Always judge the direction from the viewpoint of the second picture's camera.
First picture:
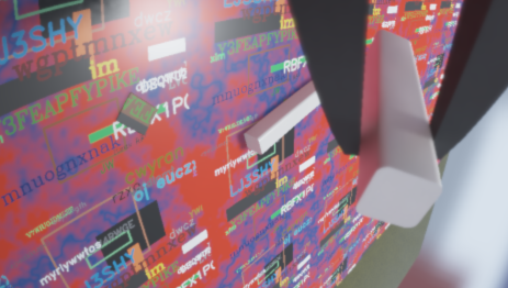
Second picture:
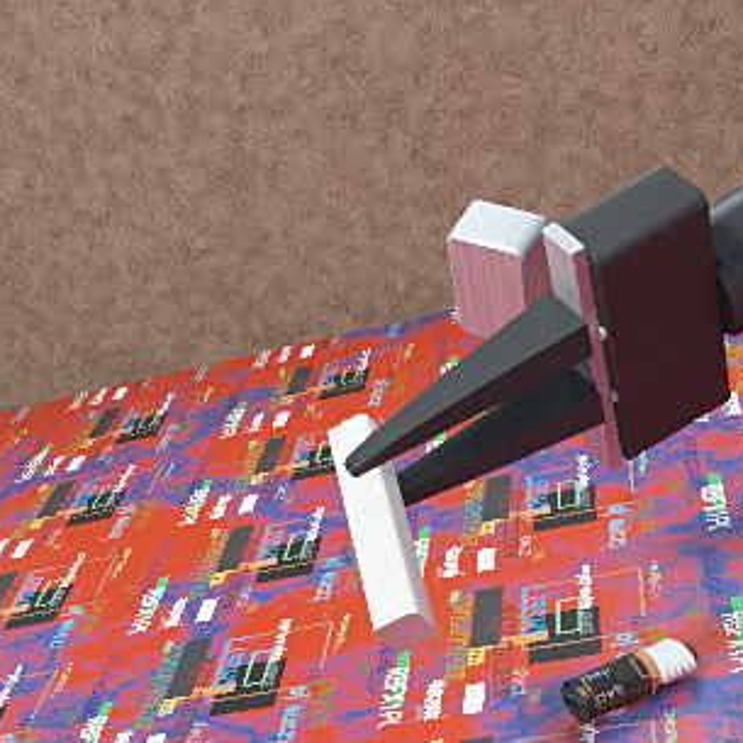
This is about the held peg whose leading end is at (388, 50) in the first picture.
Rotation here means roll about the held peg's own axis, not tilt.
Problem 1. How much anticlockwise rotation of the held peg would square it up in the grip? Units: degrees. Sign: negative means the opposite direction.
-20
